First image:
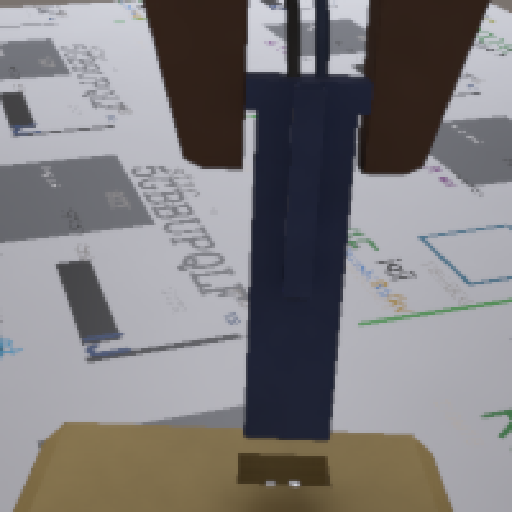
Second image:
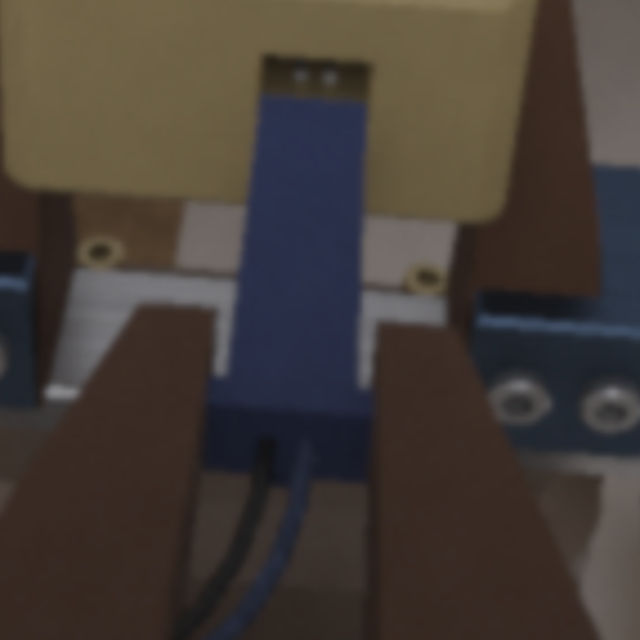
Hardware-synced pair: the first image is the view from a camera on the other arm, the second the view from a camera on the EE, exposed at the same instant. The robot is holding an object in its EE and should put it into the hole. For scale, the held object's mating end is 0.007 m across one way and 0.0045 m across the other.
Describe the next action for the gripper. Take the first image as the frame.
It's lined up and straight, so push it straight in.
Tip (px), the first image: (285, 428)
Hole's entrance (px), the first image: (283, 469)
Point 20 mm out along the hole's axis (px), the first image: (297, 237)
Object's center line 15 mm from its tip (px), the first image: (296, 252)
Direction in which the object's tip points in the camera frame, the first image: [-0.03, 0.89, 0.46]
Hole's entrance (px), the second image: (314, 89)
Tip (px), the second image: (311, 123)
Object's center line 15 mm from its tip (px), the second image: (299, 279)
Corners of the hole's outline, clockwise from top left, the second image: (259, 53), (374, 62), (368, 124), (255, 116)
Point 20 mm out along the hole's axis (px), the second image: (298, 292)
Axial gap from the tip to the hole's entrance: 4 mm
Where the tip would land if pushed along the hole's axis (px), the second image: (314, 89)
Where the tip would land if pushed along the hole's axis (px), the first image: (283, 469)
